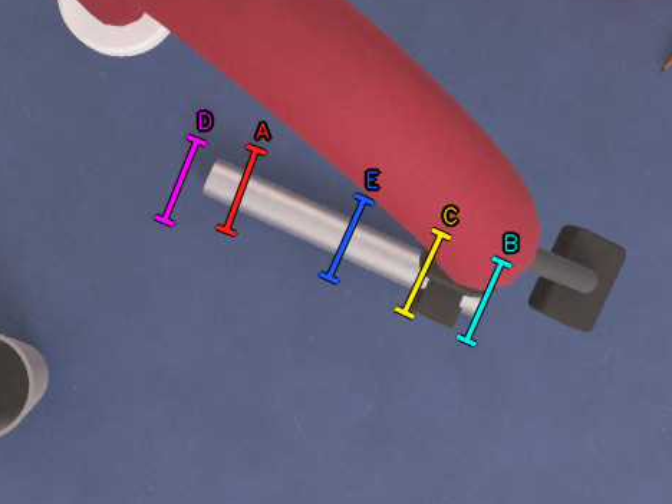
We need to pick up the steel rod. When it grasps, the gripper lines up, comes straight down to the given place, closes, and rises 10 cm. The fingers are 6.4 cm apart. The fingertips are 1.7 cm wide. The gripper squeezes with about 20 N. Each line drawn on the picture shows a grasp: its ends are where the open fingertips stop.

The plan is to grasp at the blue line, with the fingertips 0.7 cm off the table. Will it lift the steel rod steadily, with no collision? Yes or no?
Yes
